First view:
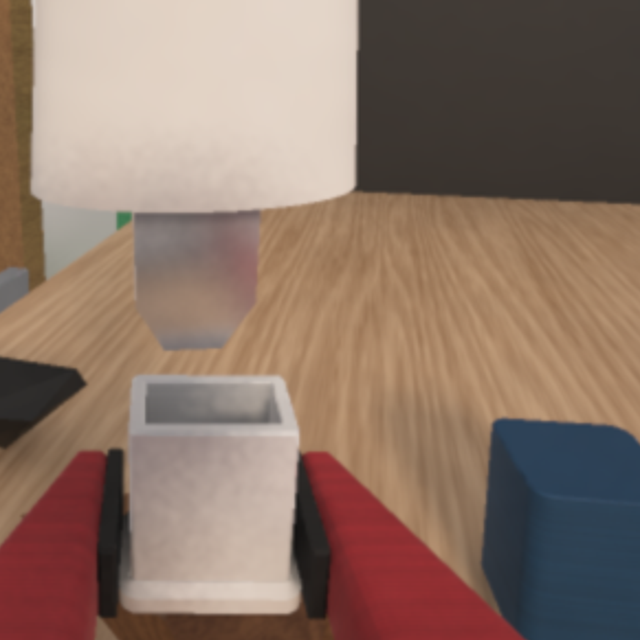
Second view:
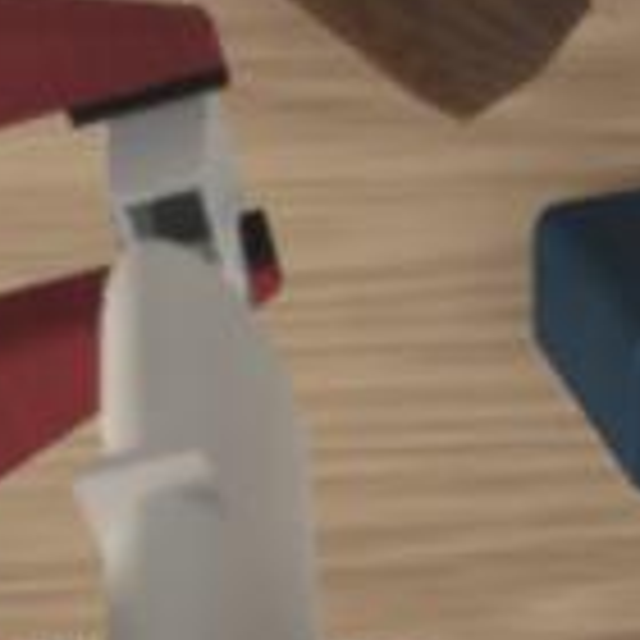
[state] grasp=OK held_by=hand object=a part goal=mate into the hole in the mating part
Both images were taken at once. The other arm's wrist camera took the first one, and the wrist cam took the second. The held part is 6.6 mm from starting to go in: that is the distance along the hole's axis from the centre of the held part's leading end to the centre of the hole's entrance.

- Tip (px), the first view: x=191, y=342
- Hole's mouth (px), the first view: x=210, y=401
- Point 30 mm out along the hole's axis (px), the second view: x=198, y=444
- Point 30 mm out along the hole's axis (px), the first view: x=216, y=169
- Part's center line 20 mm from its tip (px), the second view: x=208, y=395

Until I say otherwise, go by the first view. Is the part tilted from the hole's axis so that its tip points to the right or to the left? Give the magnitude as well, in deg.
0°

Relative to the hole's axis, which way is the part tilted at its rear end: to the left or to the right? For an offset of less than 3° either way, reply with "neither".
neither

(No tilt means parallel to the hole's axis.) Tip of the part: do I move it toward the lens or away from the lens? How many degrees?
Toward the lens, 3°

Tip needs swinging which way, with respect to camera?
Toward the camera.
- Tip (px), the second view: x=203, y=270
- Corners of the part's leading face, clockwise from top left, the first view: x=162, y=336, x=218, y=334, x=221, y=348, x=164, y=350

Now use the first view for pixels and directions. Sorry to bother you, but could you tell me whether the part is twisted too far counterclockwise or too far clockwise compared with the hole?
Counterclockwise
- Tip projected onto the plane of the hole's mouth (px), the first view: x=191, y=388

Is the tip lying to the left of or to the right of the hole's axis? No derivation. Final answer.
Left

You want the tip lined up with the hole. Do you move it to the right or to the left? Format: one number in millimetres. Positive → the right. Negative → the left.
2.5

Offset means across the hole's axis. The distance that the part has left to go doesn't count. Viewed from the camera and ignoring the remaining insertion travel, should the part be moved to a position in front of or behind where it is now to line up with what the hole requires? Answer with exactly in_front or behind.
in_front

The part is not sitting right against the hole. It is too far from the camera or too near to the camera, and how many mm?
Too far from the camera, by 2.6 mm.
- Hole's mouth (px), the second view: x=180, y=259
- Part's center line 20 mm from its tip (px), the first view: x=194, y=193
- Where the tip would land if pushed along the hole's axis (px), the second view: x=199, y=236

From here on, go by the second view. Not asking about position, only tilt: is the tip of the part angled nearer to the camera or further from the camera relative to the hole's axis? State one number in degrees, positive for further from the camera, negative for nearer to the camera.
0
